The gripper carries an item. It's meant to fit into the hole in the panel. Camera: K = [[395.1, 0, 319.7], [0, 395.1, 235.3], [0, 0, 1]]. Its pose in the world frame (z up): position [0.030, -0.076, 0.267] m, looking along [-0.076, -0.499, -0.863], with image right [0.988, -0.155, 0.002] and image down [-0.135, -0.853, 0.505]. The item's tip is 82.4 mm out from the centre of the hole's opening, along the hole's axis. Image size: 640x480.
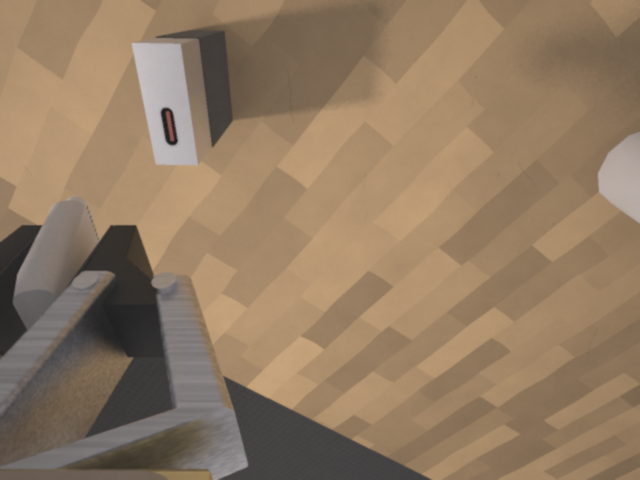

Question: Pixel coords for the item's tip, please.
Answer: [83, 222]
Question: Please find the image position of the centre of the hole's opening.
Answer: [169, 127]
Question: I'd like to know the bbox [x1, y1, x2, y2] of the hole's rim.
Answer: [160, 107, 177, 145]
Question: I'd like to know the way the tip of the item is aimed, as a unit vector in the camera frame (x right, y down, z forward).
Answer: [-0.32, -0.51, 0.80]
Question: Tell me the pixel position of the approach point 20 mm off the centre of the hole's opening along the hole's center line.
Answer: [153, 139]
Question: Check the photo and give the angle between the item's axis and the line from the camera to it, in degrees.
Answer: 30.3 degrees
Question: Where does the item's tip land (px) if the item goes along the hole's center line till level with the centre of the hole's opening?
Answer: [175, 137]
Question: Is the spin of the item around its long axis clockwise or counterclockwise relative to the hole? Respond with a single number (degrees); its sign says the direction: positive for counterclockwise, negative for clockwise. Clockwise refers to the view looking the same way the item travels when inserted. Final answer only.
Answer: 1.1
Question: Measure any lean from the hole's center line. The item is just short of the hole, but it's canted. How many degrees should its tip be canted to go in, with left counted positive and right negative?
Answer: -18.2°
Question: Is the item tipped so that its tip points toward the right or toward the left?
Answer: Its tip points toward the left.
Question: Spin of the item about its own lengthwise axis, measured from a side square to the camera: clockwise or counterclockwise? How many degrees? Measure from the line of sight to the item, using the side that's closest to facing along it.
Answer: counterclockwise, 30.0 degrees
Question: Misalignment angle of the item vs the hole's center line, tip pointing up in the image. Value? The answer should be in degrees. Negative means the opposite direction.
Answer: 2.0
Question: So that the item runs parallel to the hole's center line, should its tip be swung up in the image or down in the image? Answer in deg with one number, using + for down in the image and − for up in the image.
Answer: 2.0
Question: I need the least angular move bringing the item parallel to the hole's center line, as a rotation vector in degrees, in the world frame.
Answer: [-5, -18, 0]
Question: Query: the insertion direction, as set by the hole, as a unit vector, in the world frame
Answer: [0.00, 0.00, -1.00]
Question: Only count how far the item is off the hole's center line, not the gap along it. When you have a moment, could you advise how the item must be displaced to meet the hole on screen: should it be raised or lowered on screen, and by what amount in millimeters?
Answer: Raised, 4.9 mm
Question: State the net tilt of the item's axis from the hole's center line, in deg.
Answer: 18.3 degrees
